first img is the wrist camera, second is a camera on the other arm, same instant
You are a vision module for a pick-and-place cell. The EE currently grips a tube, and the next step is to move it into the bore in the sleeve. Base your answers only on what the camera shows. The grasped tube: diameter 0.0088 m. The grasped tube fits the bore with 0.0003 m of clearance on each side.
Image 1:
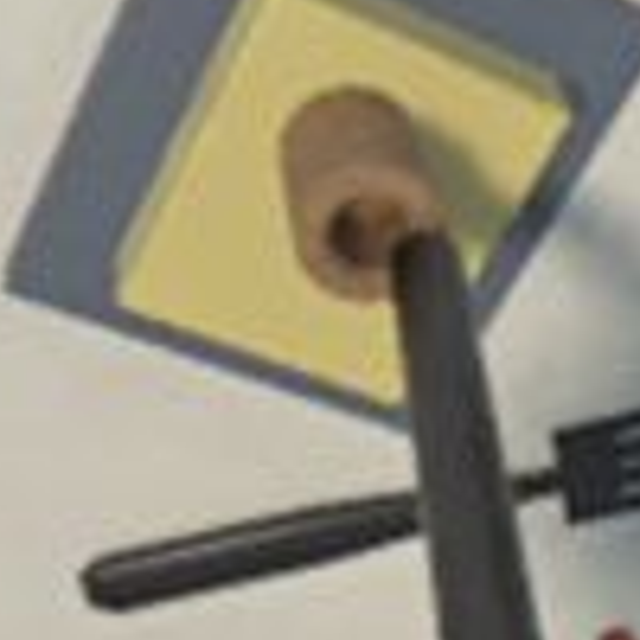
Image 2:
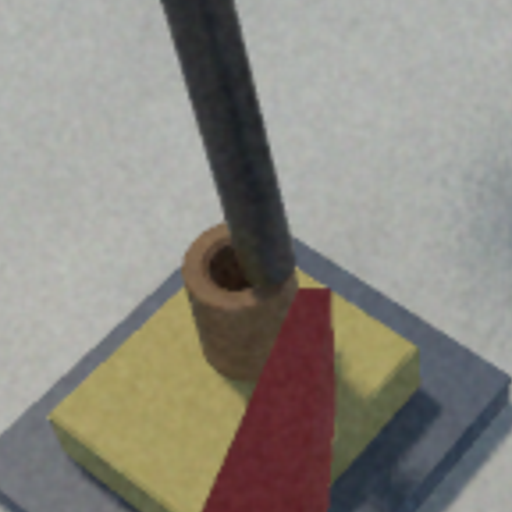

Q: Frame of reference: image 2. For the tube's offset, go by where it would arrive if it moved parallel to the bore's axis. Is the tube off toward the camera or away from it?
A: toward
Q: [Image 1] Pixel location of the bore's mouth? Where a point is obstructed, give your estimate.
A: (371, 237)
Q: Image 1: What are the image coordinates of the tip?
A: (426, 265)
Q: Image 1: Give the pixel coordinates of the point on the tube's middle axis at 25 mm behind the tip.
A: (446, 386)
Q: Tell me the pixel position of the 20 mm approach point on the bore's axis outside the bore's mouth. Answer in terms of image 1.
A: (395, 332)
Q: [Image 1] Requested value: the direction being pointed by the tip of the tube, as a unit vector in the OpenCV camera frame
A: [-0.12, -0.60, 0.79]
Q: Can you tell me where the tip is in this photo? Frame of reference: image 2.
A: (268, 262)
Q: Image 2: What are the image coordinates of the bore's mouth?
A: (237, 262)
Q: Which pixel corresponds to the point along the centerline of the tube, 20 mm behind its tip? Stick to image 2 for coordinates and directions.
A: (245, 177)
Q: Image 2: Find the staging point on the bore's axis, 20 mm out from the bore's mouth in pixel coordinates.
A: (220, 182)
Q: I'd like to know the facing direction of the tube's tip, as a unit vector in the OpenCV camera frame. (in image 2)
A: [0.08, 0.63, 0.78]
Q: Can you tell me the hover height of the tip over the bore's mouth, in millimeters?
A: 4
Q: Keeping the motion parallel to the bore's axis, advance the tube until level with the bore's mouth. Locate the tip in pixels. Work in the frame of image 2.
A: (270, 276)
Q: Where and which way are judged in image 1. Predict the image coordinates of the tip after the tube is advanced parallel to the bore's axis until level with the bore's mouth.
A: (421, 248)
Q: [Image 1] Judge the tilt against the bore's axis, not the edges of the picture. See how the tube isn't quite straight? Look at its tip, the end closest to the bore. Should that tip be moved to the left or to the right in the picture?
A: Left
